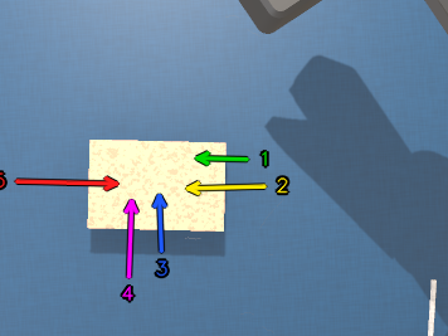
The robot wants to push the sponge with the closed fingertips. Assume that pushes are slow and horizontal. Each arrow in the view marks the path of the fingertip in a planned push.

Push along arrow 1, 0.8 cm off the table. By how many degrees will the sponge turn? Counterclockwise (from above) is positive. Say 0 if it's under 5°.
10
